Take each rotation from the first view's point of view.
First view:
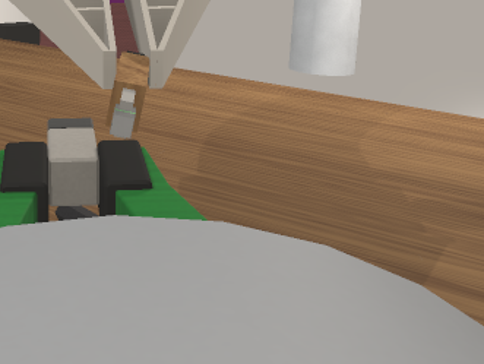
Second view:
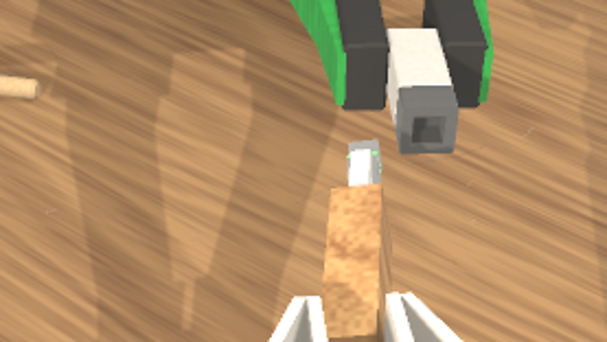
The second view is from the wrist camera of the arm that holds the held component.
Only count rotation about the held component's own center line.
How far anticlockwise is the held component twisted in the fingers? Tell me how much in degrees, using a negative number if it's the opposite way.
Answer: -12
